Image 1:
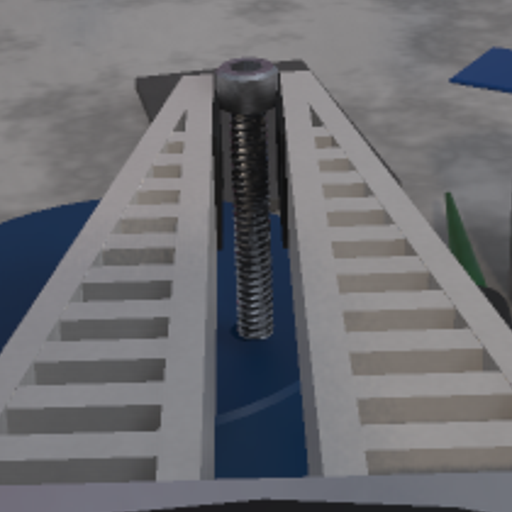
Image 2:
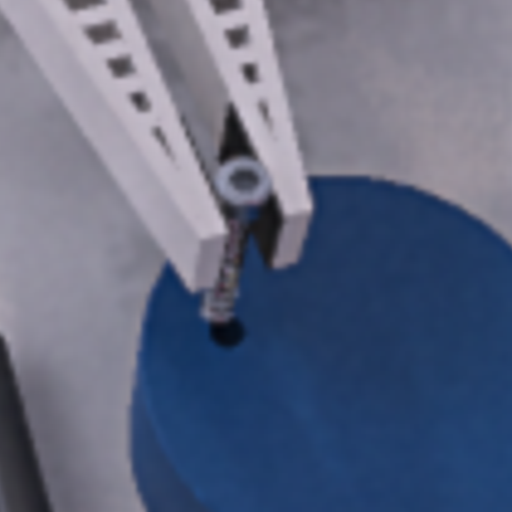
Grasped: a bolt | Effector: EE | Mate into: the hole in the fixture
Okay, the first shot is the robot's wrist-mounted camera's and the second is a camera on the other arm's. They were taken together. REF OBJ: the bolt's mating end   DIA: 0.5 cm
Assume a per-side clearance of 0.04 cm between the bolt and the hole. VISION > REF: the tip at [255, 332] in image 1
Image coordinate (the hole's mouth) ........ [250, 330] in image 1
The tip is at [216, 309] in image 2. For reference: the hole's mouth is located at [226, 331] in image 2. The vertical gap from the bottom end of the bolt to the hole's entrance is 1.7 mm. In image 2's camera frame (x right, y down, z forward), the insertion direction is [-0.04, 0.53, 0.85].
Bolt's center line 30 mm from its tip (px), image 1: [248, 129]
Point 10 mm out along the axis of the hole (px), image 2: [234, 301]
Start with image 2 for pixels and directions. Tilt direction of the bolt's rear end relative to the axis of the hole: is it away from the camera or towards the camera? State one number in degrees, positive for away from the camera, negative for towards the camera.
0
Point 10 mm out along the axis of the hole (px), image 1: [248, 267]
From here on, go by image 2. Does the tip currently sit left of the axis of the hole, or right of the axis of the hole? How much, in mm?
Left, 2 mm
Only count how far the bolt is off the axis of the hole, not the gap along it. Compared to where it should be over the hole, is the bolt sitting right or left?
left
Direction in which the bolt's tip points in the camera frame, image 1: [0.05, 0.91, 0.40]
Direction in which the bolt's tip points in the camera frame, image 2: [-0.04, 0.53, 0.85]
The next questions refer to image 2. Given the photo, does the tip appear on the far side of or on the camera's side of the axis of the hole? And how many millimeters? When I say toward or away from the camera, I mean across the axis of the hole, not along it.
Far side, 2 mm
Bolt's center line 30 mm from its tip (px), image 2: [237, 211]
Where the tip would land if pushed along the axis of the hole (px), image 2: [215, 314]
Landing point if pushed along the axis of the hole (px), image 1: [256, 343]
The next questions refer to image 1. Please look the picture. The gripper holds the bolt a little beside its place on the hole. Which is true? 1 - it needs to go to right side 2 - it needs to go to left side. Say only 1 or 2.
2
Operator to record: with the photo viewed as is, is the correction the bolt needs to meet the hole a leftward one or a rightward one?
Leftward
